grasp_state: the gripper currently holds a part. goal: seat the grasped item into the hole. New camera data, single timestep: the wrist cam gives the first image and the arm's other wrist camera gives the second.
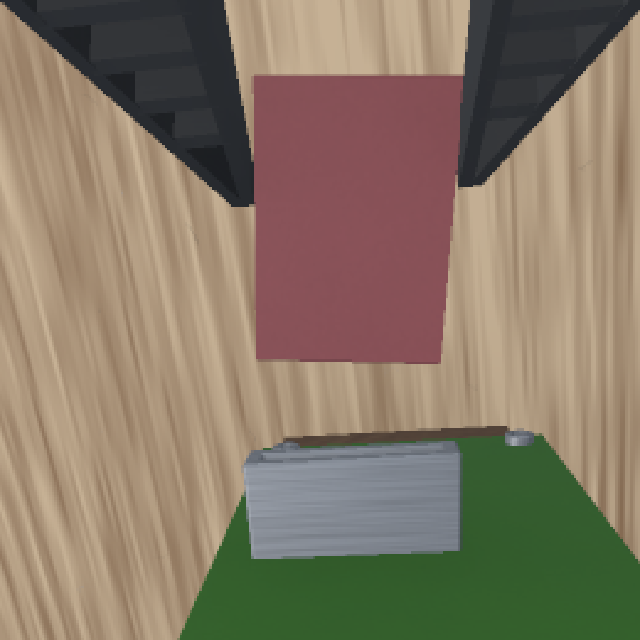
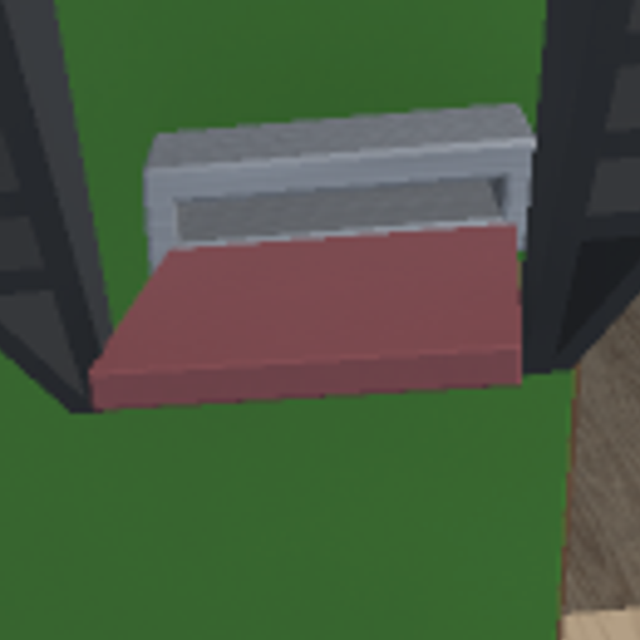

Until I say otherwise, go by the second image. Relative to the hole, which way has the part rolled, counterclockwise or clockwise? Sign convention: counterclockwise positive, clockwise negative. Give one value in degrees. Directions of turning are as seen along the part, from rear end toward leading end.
0.9
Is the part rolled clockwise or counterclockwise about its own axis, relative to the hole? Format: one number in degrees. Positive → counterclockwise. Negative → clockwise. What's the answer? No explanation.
0.9
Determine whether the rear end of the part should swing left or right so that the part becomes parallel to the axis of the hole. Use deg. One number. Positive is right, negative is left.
5.1
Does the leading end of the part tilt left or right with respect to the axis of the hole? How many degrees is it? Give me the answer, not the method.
5.1° right
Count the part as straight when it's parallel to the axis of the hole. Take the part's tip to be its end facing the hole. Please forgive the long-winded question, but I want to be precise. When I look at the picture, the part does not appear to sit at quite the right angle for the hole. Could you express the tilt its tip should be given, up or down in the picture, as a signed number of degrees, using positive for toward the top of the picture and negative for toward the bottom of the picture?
+1.6°
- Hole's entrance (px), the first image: x=350, y=452
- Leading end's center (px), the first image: x=347, y=361
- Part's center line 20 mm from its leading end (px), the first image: x=353, y=192
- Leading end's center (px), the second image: x=340, y=252
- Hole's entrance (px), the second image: x=339, y=211
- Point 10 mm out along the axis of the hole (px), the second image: x=342, y=244
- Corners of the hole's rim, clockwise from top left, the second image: x=175, y=204, x=504, y=178, x=503, y=218, x=178, y=244
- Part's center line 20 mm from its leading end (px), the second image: x=318, y=324
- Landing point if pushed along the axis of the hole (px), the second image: x=337, y=211
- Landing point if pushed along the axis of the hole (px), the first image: x=351, y=452
